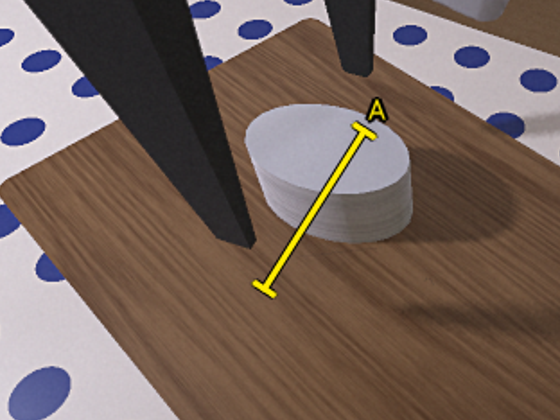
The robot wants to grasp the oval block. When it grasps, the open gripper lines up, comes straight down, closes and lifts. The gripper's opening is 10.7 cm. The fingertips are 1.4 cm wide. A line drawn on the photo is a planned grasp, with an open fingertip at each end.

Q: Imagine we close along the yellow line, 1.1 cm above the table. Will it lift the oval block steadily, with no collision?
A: Yes.
